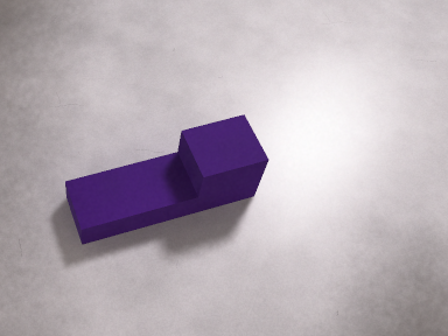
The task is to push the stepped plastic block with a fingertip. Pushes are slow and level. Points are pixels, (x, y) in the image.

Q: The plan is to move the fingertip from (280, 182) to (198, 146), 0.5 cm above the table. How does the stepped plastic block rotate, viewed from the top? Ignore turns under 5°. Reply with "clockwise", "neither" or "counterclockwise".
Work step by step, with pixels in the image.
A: In the image, it goes mostly left.
The center of mass is at (178, 179). Projected to the push's height, it's at (177, 187).
The push's line passes above the center of mass.
Pushing left, above the center of mass, turns it counterclockwise.
Answer: counterclockwise
